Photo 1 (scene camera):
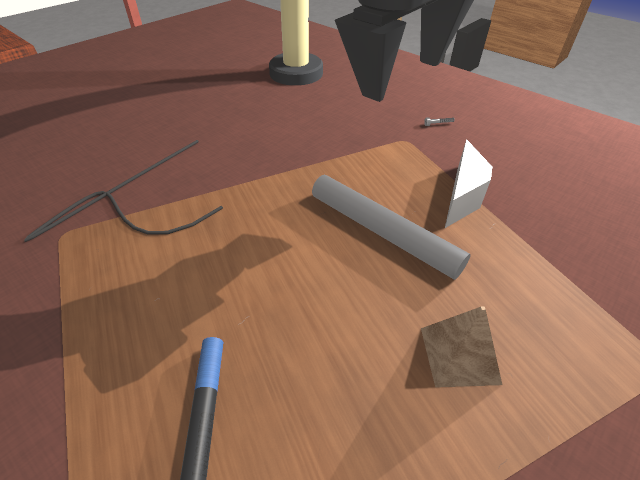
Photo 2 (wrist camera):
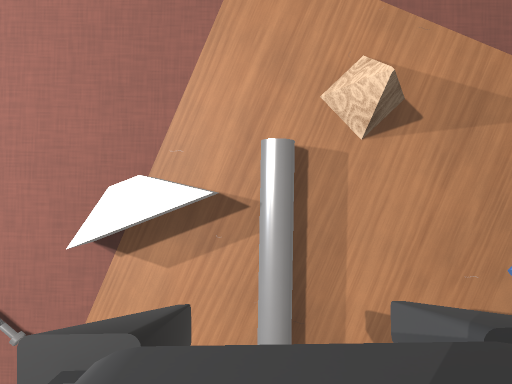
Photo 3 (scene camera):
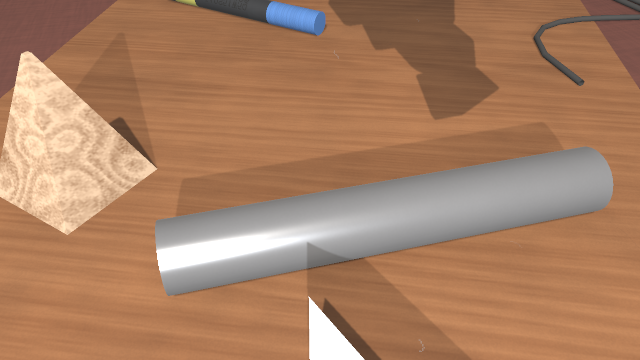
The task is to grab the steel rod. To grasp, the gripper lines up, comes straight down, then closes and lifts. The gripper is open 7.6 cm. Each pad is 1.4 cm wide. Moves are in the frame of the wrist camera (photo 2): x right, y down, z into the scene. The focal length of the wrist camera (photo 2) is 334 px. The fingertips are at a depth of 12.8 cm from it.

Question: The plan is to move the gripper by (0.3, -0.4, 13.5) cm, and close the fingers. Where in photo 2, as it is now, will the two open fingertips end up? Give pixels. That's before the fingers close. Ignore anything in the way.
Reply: (228, 251) and (325, 249)

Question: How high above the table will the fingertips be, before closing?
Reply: 2.5 cm

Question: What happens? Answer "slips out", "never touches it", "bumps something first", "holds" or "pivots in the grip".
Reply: slips out

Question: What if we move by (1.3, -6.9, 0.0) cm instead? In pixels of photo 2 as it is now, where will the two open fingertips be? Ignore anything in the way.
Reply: (225, 143) and (425, 138)
